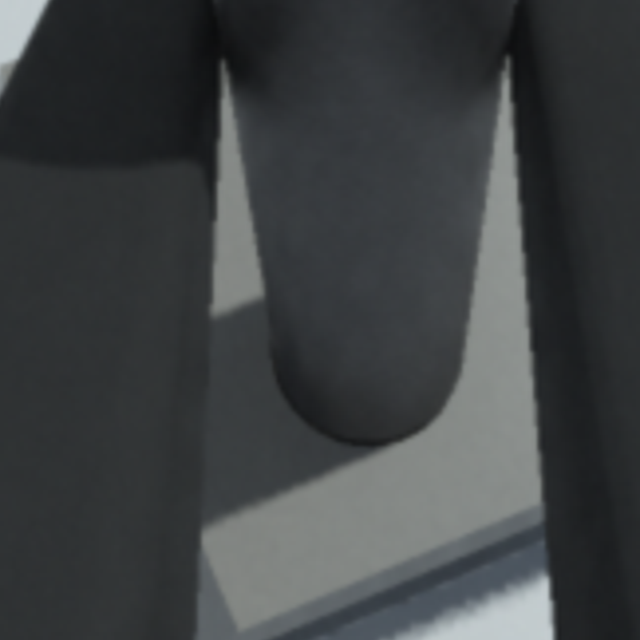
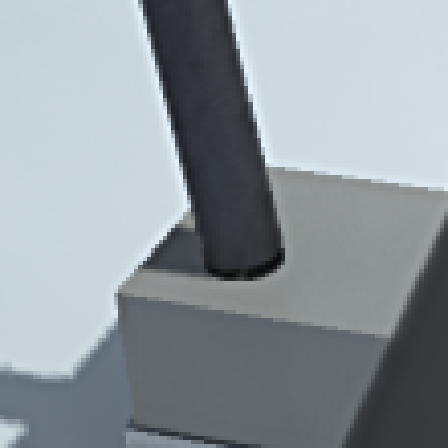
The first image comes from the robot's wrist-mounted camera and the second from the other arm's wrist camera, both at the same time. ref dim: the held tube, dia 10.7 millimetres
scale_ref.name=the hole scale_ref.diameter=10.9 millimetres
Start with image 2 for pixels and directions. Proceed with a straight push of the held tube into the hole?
No. Tilt the held tube's back end 6° right and 9° closer to the camera, pivoting on its tip. Then push it straight in.
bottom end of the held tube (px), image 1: (369, 348)
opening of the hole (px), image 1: (365, 353)
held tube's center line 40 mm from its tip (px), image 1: (365, 106)
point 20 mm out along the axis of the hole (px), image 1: (442, 258)
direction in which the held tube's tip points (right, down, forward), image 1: [0.07, 0.31, 0.95]
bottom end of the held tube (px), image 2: (244, 251)
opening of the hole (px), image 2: (245, 258)
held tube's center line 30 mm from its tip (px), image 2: (194, 44)
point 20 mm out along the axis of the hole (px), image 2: (230, 130)
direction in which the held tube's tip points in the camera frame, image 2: [0.13, 0.93, 0.35]
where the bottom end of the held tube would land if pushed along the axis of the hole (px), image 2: (245, 258)
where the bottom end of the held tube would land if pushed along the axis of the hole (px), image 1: (365, 353)
